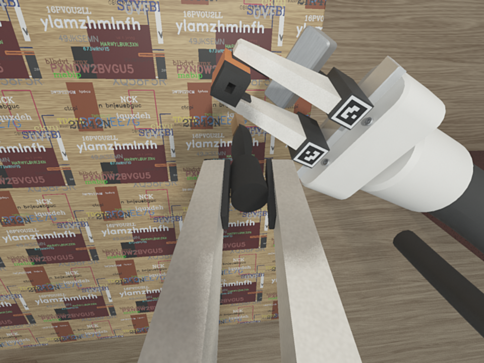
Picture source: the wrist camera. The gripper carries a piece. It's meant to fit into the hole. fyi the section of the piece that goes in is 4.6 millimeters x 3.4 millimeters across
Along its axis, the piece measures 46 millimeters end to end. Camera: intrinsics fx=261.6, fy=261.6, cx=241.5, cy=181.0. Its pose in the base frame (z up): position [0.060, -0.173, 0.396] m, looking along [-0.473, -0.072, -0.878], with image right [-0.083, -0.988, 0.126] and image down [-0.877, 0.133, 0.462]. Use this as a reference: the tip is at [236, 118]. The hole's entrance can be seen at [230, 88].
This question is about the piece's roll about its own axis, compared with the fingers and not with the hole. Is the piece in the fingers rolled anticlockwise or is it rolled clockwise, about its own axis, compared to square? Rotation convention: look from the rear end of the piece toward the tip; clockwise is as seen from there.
Clockwise
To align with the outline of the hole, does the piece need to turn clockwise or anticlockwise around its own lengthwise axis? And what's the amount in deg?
Clockwise, 4 deg
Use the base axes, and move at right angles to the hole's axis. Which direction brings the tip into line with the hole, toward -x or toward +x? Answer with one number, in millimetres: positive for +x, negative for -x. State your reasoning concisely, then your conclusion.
Move to the right ≈ -2.8 mm, along [-0.10, -0.99, 0.10]
Move further from the camera ≈ -1.8 mm, along [-0.95, 0.06, -0.30]
x: -2.8 × -0.1 + -1.8 × -0.95 = 2.0 mm
=> 2.0
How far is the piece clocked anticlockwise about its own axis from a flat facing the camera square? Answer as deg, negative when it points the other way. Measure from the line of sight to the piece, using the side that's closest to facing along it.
-34
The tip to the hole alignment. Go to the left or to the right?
Left
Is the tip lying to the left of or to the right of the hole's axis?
Right
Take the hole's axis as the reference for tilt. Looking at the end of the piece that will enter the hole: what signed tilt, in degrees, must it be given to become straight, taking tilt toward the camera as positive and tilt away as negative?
4°
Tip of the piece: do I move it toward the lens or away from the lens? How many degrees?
Toward the lens, 4°
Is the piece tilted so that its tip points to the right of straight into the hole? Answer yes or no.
no
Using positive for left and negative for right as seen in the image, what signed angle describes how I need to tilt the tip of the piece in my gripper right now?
-4°
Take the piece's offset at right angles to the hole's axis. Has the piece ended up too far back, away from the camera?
Yes
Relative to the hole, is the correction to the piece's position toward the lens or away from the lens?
Toward the lens
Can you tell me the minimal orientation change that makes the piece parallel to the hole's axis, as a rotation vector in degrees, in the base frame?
[-4, -4, -1]
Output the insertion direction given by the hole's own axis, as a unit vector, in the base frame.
[0.29, -0.12, -0.95]
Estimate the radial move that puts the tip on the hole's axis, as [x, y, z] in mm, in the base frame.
[2.0, 2.7, 0.3]
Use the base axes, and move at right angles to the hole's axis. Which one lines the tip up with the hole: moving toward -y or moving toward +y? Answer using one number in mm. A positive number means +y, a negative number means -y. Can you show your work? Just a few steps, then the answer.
Move to the right ≈ -2.8 mm, along [-0.10, -0.99, 0.10]
Move further from the camera ≈ -1.8 mm, along [-0.95, 0.06, -0.30]
y: -2.8 × -0.99 + -1.8 × 0.06 = 2.7 mm
=> 2.7
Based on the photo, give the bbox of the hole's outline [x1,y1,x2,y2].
[224, 82, 236, 94]
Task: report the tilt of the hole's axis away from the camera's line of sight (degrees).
26 deg
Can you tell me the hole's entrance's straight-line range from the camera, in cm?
12.9 cm
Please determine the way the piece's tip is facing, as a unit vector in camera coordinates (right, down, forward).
[-0.10, -0.66, 0.75]
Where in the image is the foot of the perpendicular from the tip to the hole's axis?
[229, 114]
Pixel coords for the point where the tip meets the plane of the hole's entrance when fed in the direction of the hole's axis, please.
[236, 92]
